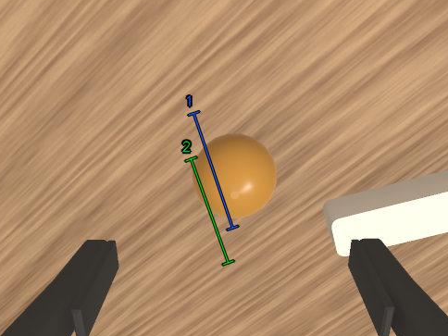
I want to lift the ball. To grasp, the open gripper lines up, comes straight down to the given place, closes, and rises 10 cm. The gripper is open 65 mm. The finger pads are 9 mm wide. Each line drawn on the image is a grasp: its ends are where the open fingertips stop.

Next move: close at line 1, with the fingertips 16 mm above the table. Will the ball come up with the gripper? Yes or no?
Yes
